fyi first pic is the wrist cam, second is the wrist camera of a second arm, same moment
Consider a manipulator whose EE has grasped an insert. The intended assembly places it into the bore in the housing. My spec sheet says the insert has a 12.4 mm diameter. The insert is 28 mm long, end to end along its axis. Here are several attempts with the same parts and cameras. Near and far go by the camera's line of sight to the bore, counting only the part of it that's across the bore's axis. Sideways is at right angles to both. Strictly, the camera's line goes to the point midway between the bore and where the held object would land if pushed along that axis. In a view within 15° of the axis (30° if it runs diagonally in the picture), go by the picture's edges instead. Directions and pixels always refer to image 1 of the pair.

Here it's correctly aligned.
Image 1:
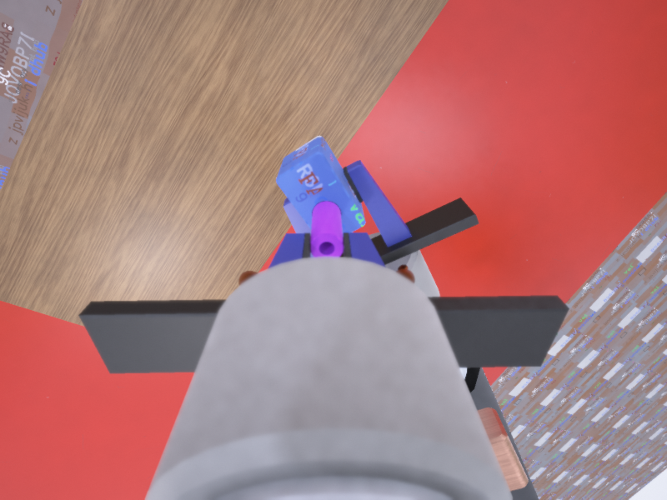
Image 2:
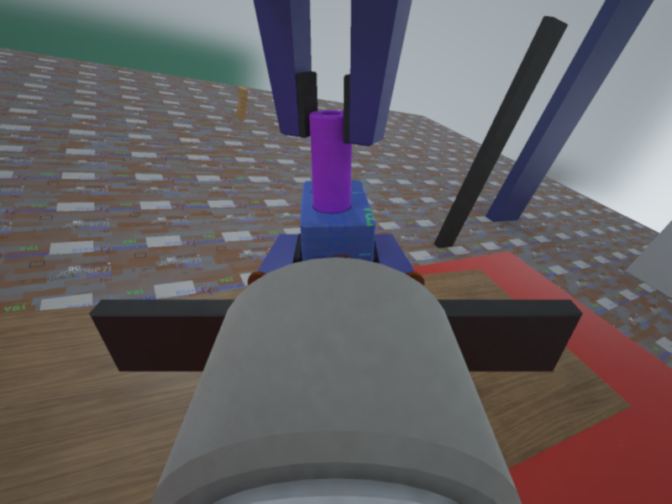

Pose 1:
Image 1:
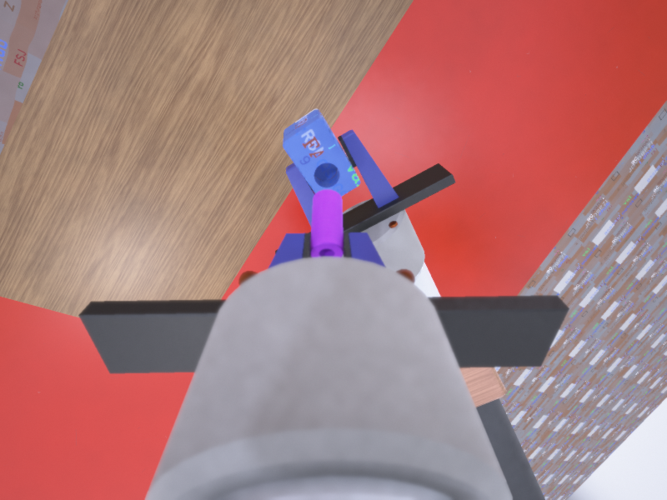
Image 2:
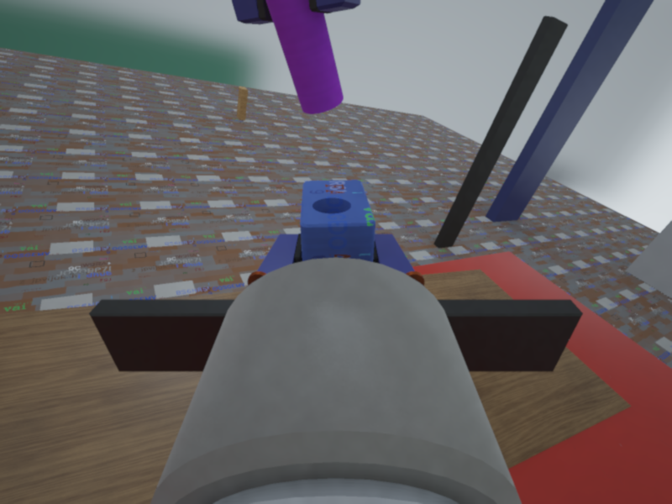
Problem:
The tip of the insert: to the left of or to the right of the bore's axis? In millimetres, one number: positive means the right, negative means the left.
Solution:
-2.7
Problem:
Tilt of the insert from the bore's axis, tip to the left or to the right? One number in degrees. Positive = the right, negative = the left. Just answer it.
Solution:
10
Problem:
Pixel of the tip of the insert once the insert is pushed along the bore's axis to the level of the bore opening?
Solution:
(321, 175)

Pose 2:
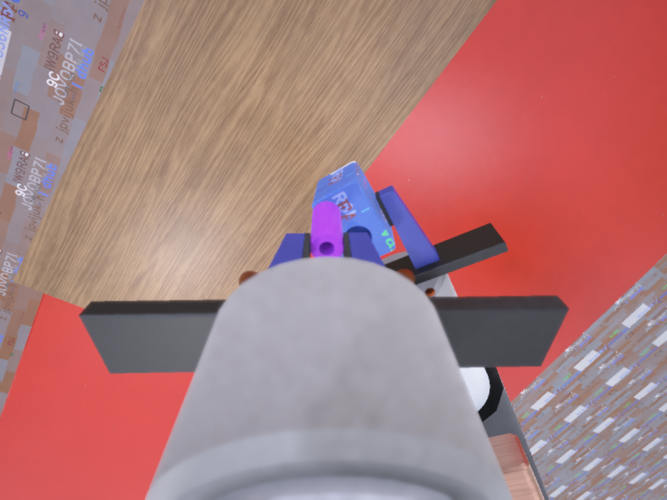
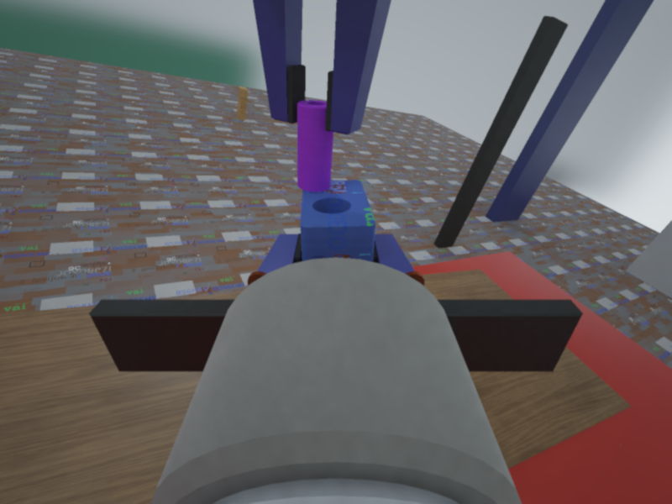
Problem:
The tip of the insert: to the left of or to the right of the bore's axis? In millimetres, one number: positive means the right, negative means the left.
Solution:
-14.7
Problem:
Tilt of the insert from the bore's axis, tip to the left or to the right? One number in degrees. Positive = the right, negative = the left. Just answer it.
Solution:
-4
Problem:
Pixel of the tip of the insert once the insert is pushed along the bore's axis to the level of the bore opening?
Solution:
(326, 213)

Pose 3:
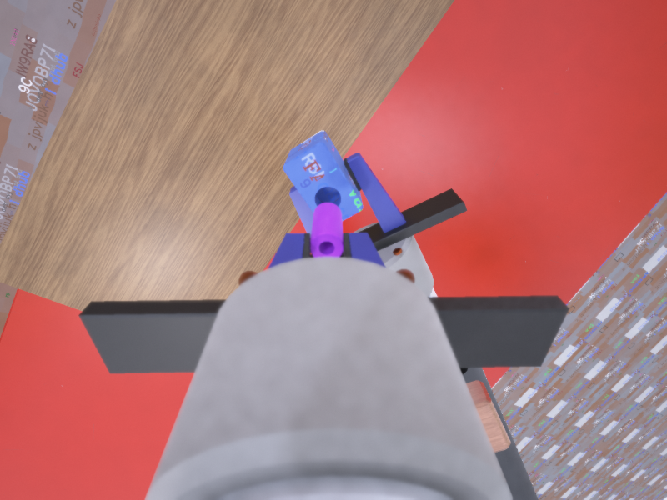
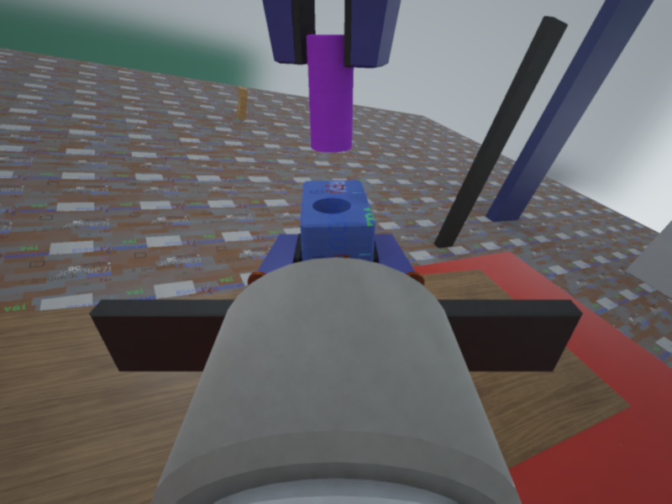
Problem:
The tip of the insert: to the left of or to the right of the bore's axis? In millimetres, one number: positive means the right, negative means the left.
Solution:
0.1
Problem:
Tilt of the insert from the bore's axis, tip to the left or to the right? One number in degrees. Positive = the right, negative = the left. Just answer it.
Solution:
0
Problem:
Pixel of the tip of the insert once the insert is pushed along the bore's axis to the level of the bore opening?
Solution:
(328, 199)

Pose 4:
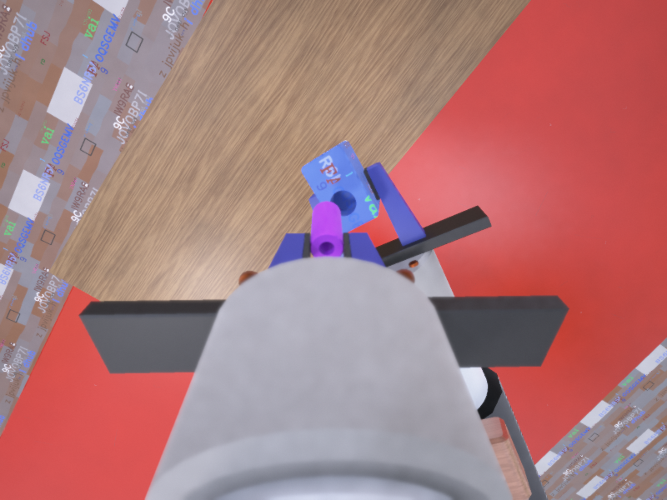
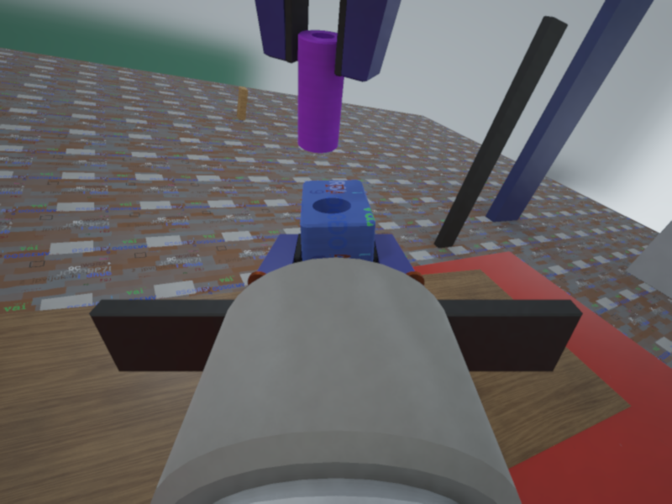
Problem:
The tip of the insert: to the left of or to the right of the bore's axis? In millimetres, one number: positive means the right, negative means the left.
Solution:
-4.2
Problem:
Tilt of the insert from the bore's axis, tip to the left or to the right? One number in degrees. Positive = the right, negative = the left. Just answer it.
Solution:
-13
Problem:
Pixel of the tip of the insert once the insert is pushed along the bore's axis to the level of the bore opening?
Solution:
(333, 202)

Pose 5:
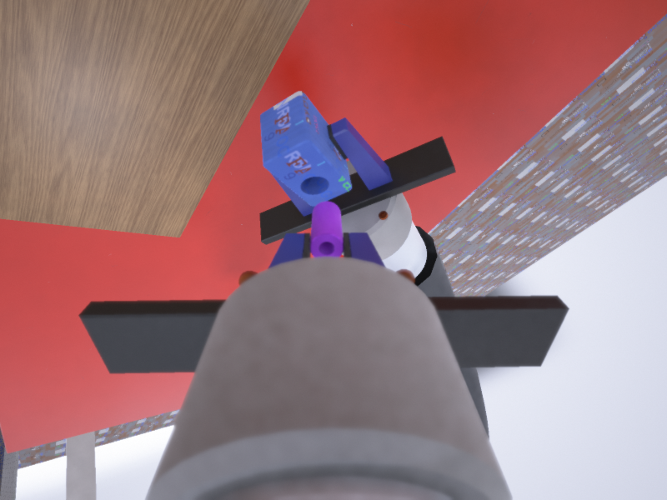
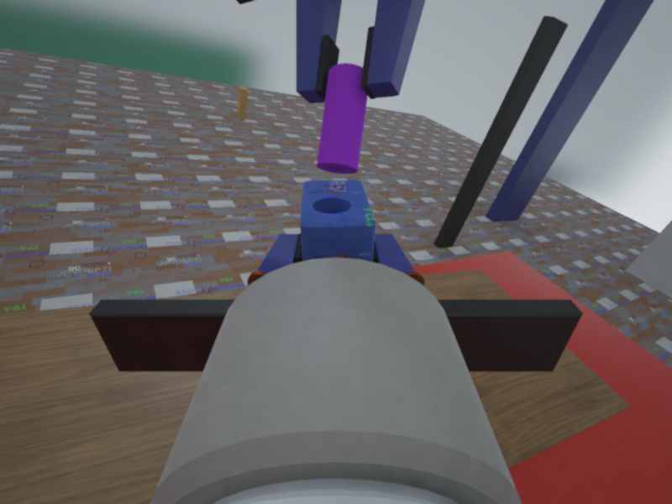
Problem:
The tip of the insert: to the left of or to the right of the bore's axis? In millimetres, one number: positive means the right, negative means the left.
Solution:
3.2
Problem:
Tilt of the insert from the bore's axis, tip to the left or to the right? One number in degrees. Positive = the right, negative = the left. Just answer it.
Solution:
4
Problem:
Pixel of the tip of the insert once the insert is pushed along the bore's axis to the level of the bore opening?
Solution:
(322, 189)
